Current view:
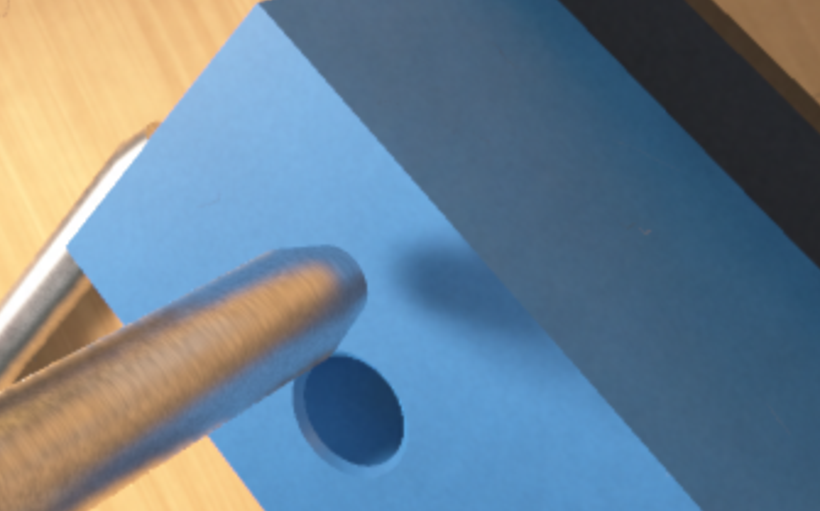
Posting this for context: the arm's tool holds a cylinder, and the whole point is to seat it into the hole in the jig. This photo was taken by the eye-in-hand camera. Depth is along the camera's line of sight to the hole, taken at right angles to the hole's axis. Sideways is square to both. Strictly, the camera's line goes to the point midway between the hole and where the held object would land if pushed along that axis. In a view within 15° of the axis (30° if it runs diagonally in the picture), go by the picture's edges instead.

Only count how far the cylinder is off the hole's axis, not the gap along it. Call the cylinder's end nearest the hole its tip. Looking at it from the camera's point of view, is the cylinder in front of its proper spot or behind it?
front
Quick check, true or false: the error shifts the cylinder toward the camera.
True
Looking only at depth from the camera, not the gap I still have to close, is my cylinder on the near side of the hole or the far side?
It's on the near side.
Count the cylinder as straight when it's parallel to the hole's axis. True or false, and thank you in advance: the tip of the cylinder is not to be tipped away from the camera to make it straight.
False
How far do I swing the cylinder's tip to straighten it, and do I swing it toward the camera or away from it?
3°, away from the camera
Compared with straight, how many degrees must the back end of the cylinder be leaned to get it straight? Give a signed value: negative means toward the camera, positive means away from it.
-3°
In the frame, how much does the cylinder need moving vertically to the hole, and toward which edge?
12.9 mm, toward the bottom edge
